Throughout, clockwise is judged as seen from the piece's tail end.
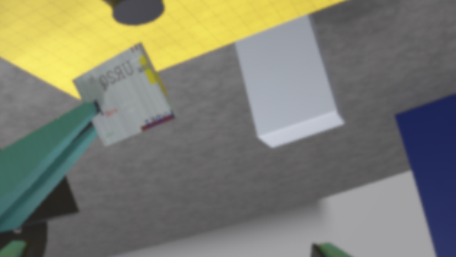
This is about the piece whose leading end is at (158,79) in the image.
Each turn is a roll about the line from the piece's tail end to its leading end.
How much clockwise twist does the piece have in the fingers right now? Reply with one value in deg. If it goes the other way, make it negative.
18
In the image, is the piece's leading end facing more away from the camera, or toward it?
toward
